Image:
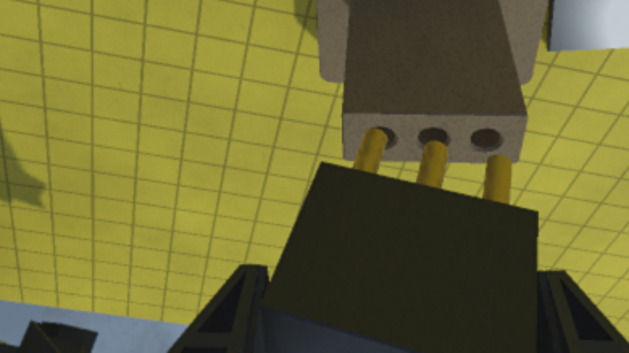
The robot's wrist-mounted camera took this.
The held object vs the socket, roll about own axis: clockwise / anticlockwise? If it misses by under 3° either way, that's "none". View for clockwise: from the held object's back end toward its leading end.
none
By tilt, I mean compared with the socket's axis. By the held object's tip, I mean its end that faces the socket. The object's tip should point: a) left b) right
a
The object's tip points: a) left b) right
b
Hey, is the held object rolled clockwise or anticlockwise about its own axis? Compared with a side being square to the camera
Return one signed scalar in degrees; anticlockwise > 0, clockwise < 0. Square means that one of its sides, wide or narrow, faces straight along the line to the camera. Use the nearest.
5
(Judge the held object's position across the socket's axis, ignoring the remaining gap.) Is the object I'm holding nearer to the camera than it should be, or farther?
It's nearer than it should be.
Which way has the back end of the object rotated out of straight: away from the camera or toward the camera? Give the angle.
Toward the camera, 7°
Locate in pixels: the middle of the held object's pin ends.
[436, 150]
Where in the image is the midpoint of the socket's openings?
[432, 139]
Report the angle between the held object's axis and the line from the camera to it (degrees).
47°
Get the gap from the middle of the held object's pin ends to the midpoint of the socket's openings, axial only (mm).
15 mm
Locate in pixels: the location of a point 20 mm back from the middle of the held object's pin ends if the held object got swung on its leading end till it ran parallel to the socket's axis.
[445, 253]
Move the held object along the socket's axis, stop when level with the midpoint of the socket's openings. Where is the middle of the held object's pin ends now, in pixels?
[431, 91]
